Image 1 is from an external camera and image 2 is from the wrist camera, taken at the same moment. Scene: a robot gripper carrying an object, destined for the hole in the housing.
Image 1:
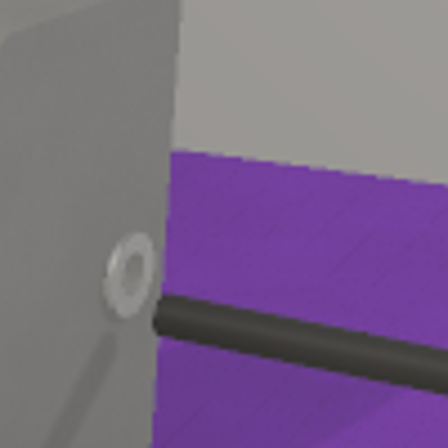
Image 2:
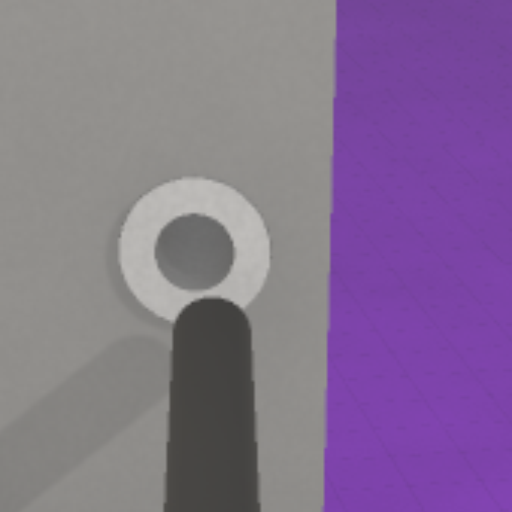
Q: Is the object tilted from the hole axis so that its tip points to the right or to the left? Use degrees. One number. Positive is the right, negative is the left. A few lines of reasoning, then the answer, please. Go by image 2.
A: Tip at (212, 334)
30 mm back along its center line: (212, 464)
If it were straight, that would be at (194, 464)
The difference has a component of 17.0 px to the right
At about 12.75 px/mm, that's 17.0 / 12.75 = 1.3 mm
Its back end leans asin(1.3 / 30) = 2° that way, so its tip points to the left
Answer: -2

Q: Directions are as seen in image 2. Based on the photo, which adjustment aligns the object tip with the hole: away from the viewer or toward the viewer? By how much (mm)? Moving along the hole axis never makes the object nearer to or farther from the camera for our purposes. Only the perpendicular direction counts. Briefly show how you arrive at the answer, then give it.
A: Image 2: tip at (212, 334), hole at (194, 252)
Image 1: tip at (162, 314), hole at (133, 274)
Let g be the gap along the axis, d the offset away from image 2's camera, and s the offset to the right in image 2
s ≈ 2.7 mm
In image 2 it looks 6.9 mm out along the axis: 0.3 g + 0.95 d - 0.02 s = 6.9
In image 1 it looks 6.0 mm out along the axis: 0.89 g + 0.08 d + 0.44 s = 6.0
Solving: g = 4.9 mm, d = 5.8 mm
Answer: 5.8 mm toward
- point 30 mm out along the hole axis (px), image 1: (300, 310)
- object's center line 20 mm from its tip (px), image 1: (275, 337)
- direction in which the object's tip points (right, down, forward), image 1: [-0.85, -0.20, 0.49]
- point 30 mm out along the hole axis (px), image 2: (174, 367)
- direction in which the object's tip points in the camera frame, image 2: [0.00, -0.44, 0.90]
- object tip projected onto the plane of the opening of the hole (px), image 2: (214, 316)
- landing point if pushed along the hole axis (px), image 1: (136, 308)

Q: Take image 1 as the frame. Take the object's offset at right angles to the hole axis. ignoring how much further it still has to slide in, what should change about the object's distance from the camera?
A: make it closer
